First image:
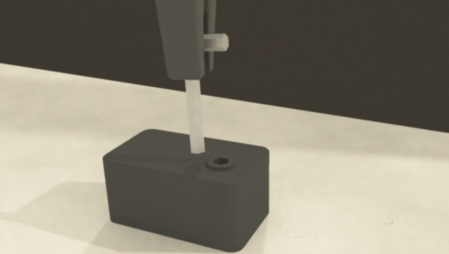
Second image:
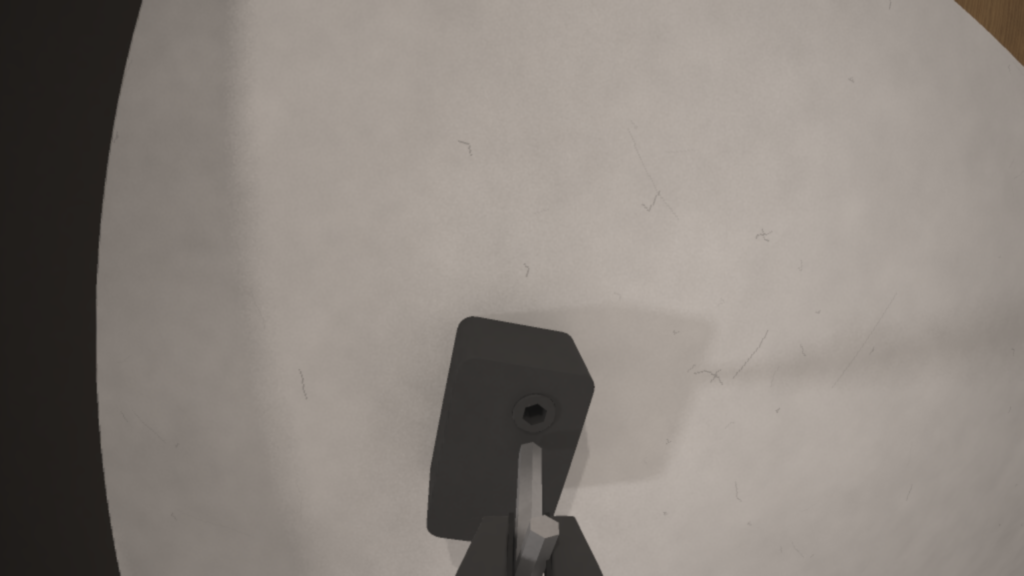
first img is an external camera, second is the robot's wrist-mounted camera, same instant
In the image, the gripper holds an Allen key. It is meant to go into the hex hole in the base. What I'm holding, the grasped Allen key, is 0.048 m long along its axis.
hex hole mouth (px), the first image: x=221, y=160
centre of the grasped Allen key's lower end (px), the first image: x=198, y=152
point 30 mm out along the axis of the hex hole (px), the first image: x=218, y=91
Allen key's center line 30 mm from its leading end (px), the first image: x=192, y=80
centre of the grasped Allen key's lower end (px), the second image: x=530, y=450
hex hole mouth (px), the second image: x=534, y=414
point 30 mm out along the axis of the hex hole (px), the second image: x=550, y=479
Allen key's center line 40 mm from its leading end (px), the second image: x=527, y=557
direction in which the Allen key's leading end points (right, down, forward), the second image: [0.03, -0.35, 0.93]
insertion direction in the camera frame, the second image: [-0.10, -0.29, 0.95]
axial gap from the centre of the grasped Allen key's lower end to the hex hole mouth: 3 mm
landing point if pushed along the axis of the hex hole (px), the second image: x=529, y=445
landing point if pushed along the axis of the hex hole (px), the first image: x=198, y=157
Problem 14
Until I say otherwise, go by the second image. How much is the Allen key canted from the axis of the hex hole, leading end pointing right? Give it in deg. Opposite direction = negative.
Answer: 8
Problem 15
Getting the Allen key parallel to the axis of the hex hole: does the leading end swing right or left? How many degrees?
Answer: left, 8°
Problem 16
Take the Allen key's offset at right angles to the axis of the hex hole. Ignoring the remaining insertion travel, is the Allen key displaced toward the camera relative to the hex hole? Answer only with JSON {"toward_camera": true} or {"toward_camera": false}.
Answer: {"toward_camera": false}
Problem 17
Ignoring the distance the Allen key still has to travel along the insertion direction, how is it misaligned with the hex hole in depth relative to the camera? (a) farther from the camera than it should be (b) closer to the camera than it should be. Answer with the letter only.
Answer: a
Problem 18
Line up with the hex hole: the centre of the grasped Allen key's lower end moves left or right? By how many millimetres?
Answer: right, 3 mm
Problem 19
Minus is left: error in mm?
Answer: -3 mm
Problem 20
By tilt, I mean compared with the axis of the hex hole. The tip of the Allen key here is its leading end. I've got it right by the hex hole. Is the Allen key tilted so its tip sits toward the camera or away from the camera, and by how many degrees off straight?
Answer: Tip toward the camera, 2°
